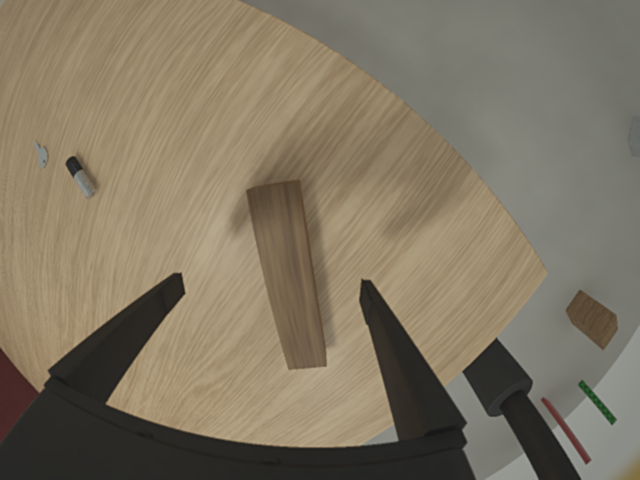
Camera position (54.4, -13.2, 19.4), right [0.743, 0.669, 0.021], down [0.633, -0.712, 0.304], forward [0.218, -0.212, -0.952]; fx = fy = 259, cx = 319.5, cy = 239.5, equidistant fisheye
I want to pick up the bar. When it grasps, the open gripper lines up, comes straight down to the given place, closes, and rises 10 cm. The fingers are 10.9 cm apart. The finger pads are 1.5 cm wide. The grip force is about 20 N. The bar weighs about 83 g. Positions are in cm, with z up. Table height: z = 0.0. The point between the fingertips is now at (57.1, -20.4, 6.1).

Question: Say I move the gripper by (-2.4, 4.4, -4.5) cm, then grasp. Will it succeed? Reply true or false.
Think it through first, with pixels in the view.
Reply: Open fingertips: (216, 193) and (368, 195)
Their height above the table: 1.6 cm
Way in: clear.
The fingers overlap it by 0.8 cm from their tips.
Width at the pads: 3.6 cm
Once gripped, the pads press on it head-on.
Weight: about 83 g
Center of mass: (292, 286), 7.5 cm horizontally from the middle of where it's gripped
The pads can hold that.
Answer: true

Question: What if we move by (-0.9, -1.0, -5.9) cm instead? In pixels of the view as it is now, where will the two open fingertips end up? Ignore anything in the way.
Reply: (201, 252) and (331, 256)

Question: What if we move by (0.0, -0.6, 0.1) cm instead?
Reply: (179, 289) and (353, 297)
